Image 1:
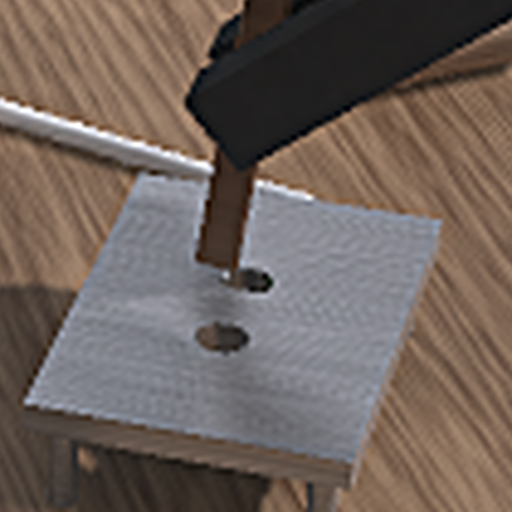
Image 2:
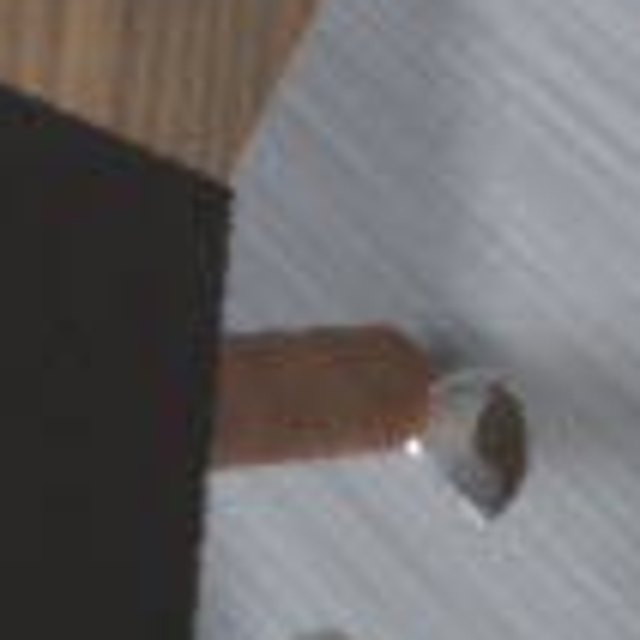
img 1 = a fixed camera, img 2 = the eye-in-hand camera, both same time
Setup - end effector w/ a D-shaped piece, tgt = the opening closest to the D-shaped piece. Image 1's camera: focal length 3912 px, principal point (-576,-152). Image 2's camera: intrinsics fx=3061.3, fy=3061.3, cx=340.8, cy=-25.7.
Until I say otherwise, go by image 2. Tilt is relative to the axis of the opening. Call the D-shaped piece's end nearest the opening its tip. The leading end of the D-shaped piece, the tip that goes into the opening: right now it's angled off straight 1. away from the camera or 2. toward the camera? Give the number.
1
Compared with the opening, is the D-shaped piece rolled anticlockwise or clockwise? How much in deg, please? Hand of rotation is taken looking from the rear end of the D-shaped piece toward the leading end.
0°
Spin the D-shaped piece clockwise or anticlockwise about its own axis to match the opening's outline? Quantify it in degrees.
0°
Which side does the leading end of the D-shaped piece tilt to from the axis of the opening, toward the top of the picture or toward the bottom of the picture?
Up
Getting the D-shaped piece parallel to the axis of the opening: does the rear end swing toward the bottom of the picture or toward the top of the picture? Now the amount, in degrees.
Up, 4°
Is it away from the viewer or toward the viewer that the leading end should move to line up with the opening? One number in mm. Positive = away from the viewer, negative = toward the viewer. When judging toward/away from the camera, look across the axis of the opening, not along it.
-4.3
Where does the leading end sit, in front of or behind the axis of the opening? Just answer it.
Behind
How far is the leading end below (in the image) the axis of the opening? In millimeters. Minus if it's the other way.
-3.3
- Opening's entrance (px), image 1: (246,281)
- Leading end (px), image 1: (216,263)
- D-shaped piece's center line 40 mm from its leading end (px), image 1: (255,65)
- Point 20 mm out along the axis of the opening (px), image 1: (251,181)
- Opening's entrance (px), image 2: (469,447)
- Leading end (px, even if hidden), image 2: (385,388)
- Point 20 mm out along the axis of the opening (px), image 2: (222,442)
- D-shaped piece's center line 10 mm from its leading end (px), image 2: (279,397)
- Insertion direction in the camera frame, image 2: [0.69, 0.12, 0.72]
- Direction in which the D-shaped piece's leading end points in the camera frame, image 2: [0.60, 0.06, 0.79]
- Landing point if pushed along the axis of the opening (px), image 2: (415,389)
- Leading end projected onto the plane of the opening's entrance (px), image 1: (215,276)
